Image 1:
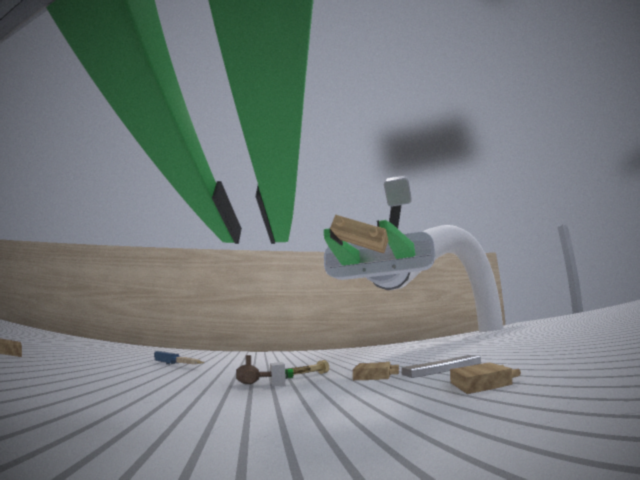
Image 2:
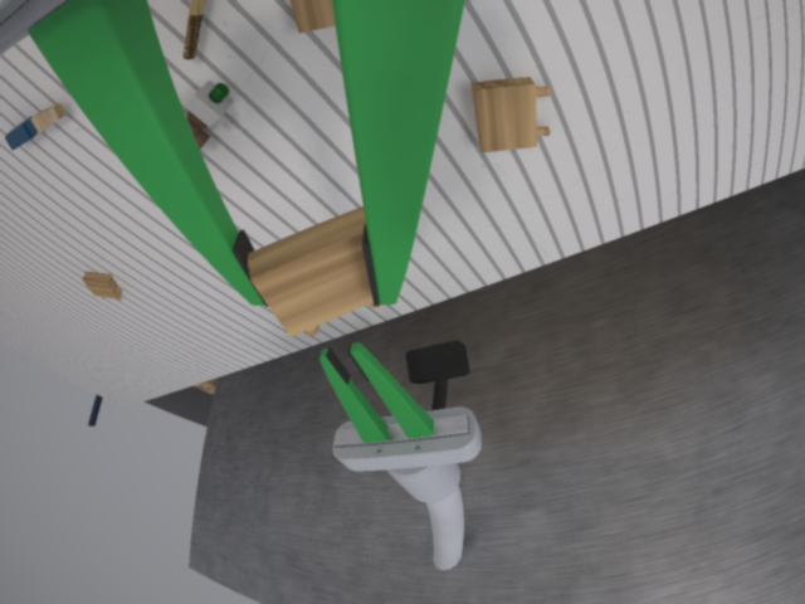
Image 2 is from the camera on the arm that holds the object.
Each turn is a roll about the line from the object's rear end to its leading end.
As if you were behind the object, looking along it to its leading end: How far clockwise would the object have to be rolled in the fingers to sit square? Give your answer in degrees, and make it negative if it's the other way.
24
